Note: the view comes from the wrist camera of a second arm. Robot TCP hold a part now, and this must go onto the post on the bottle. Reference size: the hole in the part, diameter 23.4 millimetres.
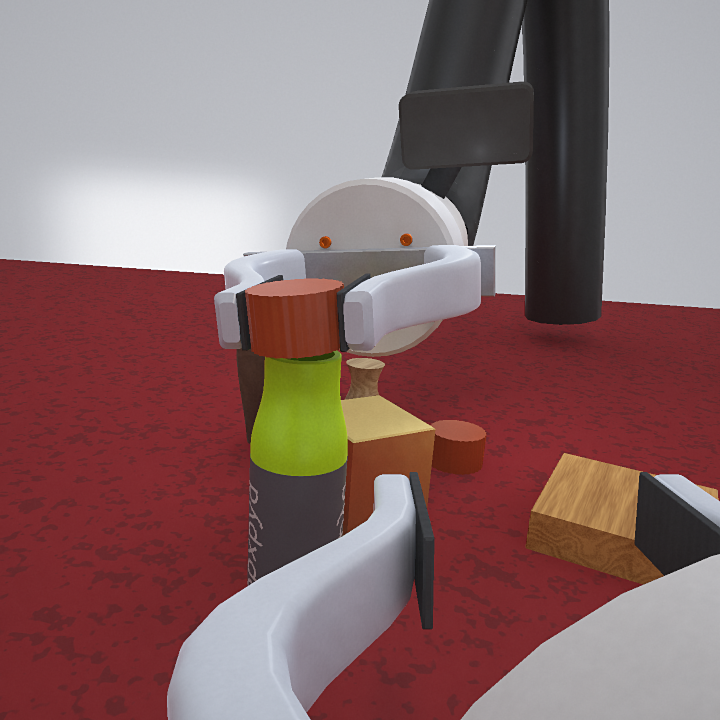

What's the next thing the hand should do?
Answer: Swing the part's tail end 7.1° to the right, pivoting on its leading end. Move the part 1 mm to the right and 3 mm away from the viewer. Then guide it straight on.

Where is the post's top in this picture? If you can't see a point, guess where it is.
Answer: (303, 352)

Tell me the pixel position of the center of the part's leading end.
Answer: (299, 345)

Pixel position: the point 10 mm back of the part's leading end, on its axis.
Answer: (296, 311)

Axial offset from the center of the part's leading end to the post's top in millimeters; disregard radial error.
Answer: 3 mm

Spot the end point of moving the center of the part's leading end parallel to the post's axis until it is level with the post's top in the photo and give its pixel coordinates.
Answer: (299, 354)

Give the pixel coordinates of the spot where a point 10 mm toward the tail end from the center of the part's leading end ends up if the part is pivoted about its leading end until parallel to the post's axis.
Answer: (301, 311)
